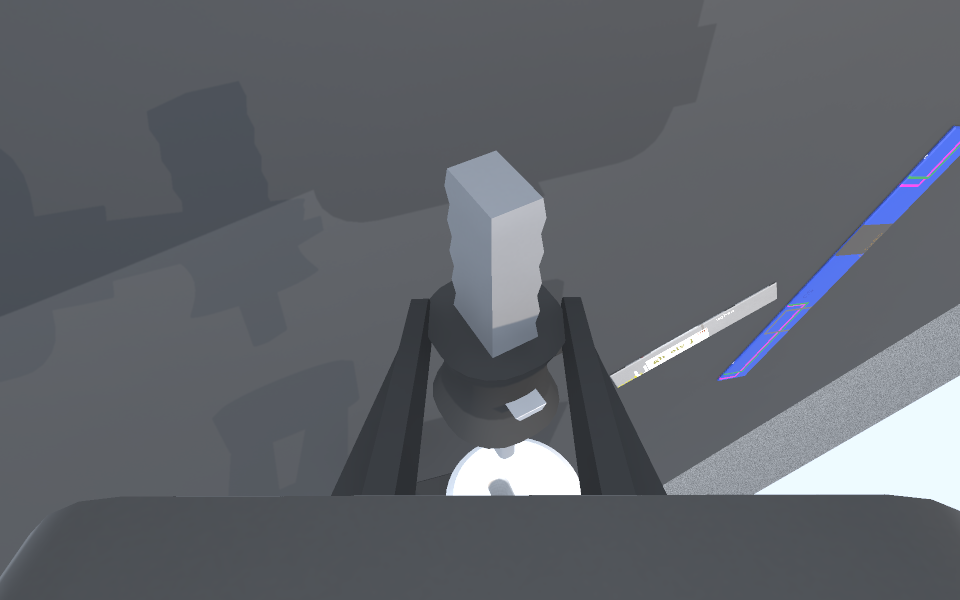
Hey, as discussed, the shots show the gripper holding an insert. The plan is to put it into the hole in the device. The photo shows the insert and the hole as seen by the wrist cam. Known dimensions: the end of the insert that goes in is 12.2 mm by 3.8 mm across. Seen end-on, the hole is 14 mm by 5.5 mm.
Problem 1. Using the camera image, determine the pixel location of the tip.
x=495, y=437

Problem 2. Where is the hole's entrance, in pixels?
x=505, y=501

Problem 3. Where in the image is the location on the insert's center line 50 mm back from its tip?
x=494, y=290

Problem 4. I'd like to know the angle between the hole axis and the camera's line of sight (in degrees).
24.7°

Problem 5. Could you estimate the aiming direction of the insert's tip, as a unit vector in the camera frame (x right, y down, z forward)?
[0.02, 0.66, 0.75]

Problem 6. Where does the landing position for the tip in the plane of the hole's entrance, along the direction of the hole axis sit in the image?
x=496, y=481

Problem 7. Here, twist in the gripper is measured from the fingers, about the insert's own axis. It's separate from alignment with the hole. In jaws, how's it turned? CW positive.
-30.1°

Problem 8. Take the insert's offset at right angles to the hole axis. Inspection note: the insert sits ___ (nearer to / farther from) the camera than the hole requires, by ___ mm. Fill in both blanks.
Farther from, 5.5 mm

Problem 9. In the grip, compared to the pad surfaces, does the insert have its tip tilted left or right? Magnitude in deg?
left, 0.2°

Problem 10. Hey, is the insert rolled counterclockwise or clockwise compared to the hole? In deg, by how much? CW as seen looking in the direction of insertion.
counterclockwise, 8.4°

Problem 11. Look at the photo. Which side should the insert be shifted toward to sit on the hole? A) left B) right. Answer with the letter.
B

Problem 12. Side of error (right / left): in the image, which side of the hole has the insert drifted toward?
Left

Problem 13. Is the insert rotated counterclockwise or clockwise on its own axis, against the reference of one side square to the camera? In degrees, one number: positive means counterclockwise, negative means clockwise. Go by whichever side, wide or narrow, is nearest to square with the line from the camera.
30.2
